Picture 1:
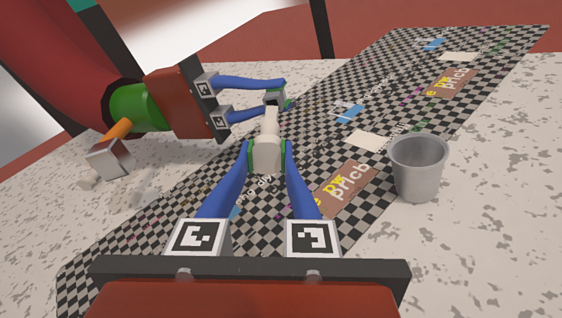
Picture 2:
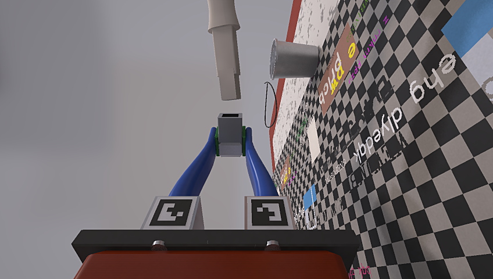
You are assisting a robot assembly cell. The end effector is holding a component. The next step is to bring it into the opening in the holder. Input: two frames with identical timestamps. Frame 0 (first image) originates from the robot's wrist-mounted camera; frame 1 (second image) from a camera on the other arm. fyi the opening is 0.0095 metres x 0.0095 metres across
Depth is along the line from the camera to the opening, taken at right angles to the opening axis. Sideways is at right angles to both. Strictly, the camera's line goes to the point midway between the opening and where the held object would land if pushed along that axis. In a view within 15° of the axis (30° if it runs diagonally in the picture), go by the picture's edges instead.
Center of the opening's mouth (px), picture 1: [272, 105]
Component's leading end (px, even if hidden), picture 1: [272, 111]
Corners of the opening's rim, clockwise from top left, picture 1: [265, 100], [276, 98], [279, 109], [268, 111]
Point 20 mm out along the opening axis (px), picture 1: [267, 117]
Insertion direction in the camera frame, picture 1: [0.17, -0.63, 0.75]
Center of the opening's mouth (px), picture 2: [230, 115]
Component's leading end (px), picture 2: [231, 99]
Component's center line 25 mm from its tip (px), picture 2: [226, 54]
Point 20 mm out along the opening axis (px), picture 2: [229, 80]
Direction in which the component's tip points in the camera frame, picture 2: [0.10, 0.99, 0.13]
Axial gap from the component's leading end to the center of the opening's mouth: 9 mm
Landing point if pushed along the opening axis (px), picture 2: [231, 114]
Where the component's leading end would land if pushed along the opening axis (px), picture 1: [274, 105]

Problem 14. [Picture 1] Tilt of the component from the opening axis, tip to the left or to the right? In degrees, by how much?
5° left

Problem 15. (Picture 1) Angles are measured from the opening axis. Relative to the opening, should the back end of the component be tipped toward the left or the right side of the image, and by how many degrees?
Toward the left side, 5 degrees

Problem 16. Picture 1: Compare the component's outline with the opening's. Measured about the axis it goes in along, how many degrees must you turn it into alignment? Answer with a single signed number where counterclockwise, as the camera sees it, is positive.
+15 degrees

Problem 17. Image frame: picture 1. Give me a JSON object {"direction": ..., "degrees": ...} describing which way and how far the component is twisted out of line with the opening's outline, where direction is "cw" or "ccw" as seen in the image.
{"direction": "cw", "degrees": 15}

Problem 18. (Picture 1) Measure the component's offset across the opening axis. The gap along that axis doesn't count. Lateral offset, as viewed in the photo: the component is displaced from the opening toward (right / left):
Right

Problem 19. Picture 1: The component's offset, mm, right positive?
2 mm

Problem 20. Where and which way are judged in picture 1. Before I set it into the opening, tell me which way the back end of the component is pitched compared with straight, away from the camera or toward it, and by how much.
Toward the camera by 11°

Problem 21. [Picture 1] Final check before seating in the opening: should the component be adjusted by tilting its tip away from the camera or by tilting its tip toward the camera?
It should be adjusted by tilting its tip 11° toward the camera.

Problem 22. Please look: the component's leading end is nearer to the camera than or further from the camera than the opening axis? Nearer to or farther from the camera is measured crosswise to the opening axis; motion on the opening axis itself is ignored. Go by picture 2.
Further
